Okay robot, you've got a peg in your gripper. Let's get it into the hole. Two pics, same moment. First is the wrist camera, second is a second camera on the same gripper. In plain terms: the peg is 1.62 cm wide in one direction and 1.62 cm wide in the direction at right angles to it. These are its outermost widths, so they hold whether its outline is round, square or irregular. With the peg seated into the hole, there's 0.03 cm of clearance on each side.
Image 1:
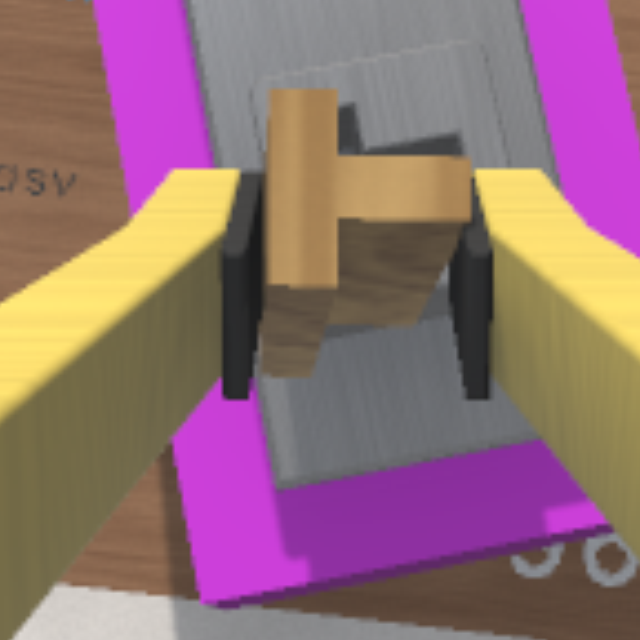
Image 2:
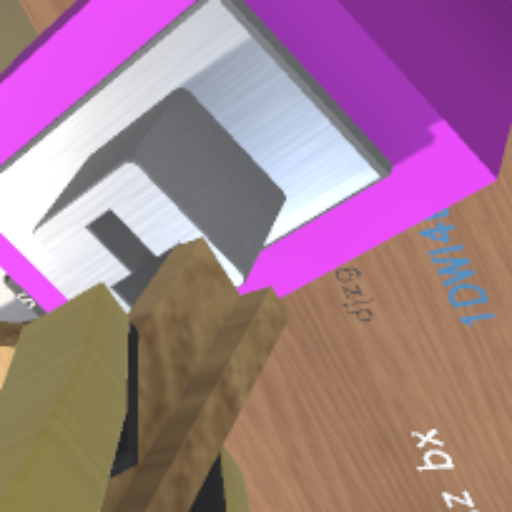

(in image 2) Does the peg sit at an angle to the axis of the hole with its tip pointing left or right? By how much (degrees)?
Right, 3°

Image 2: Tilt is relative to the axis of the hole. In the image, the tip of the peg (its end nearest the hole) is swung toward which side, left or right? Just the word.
right

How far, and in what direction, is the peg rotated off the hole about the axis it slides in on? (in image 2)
11 degrees clockwise

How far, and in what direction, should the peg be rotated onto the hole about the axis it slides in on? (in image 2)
11 degrees counterclockwise

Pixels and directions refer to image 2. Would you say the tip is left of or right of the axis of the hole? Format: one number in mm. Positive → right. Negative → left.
13

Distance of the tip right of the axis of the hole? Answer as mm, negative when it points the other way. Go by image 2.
13

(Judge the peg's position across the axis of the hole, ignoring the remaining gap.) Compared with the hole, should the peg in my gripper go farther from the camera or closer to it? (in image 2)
It should go farther from the camera.

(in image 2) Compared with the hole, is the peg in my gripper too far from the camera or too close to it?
It's too close to the camera.

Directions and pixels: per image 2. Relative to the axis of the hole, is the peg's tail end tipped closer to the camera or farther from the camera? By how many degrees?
Closer, 1°

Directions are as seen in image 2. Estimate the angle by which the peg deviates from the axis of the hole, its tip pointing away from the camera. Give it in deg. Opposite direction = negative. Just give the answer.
1
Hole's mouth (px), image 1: (388, 173)
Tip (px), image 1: (337, 300)
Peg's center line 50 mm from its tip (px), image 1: (368, 190)
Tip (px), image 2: (217, 285)
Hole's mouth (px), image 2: (135, 256)
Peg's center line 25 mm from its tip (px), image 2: (150, 392)
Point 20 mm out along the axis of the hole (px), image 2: (85, 336)
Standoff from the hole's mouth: 7 mm
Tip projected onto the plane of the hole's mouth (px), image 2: (231, 257)
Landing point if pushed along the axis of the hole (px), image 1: (337, 311)
